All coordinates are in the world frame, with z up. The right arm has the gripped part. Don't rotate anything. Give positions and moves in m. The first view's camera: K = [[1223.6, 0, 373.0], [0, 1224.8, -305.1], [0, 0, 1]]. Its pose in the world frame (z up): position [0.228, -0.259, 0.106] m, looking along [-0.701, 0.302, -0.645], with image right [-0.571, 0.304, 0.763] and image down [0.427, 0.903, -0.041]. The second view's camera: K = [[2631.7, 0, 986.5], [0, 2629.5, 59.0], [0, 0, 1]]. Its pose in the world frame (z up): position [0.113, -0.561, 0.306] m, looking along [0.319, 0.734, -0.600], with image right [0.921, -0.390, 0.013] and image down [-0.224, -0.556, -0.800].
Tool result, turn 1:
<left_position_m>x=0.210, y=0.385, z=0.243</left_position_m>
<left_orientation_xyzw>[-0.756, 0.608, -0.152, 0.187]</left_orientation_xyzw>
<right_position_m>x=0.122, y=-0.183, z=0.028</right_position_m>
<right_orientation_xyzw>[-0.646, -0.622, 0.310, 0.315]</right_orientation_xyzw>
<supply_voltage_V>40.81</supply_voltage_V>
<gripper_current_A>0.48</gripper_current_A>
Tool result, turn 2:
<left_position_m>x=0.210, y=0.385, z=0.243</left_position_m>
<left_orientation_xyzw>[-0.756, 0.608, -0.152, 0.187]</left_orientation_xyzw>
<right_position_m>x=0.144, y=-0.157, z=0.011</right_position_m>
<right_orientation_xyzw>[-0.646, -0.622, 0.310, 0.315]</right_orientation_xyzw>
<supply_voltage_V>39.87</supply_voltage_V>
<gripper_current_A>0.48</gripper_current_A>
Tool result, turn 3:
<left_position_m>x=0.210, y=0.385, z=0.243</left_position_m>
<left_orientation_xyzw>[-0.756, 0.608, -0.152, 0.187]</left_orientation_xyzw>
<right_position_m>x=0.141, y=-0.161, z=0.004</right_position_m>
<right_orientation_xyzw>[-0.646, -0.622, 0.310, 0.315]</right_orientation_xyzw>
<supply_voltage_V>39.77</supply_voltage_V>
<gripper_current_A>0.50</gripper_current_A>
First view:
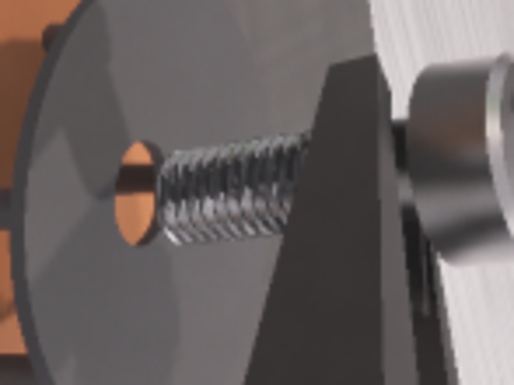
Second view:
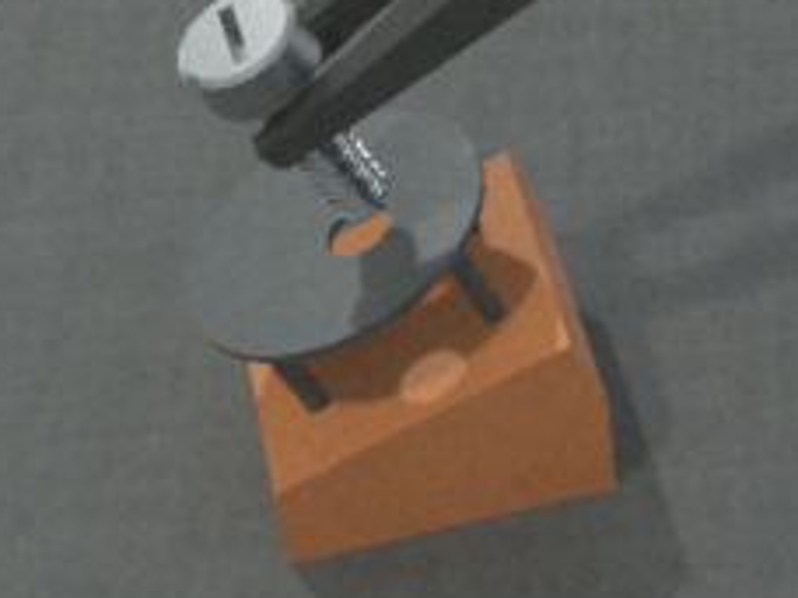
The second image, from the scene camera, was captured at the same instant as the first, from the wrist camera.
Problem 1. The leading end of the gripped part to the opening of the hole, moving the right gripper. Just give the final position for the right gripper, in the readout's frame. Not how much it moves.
x=0.140, y=-0.158, z=-0.006
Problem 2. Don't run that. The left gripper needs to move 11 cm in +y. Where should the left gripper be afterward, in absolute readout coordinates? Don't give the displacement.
x=0.210, y=0.495, z=0.243
